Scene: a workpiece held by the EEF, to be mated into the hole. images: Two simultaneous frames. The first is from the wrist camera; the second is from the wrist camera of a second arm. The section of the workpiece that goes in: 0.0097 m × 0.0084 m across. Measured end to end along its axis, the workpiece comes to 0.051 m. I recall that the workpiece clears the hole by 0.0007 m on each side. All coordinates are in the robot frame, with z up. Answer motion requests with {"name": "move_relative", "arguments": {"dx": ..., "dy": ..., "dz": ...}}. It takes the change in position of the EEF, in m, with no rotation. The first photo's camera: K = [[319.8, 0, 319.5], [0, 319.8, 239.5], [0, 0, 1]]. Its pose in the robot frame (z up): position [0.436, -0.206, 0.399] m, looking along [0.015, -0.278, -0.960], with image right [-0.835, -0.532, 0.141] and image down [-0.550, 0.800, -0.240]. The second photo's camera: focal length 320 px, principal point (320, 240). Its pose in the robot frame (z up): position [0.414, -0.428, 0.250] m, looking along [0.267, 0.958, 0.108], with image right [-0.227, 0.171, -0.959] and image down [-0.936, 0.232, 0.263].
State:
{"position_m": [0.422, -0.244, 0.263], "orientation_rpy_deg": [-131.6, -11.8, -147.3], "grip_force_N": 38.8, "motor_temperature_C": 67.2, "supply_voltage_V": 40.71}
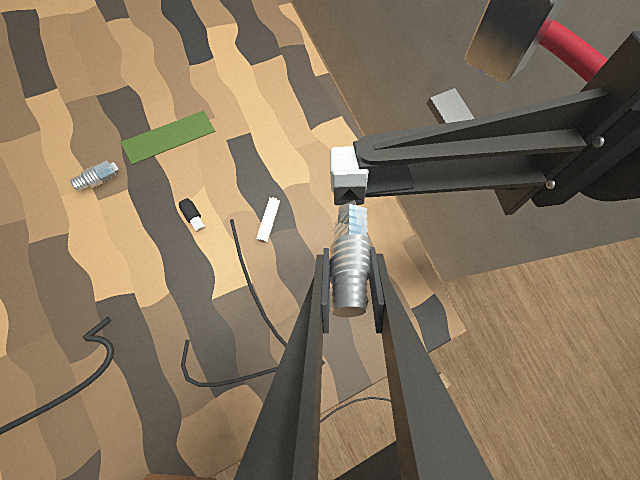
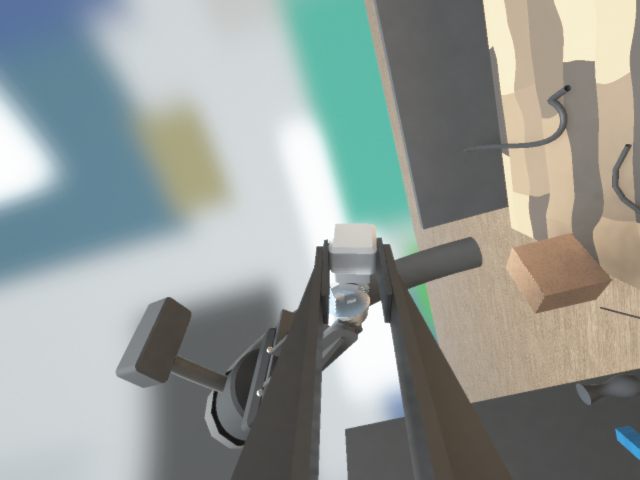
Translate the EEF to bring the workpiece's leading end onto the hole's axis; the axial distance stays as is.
{"name": "move_relative", "arguments": {"dx": 0.000, "dy": 0.000, "dz": -0.002}}

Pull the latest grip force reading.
38.8 N
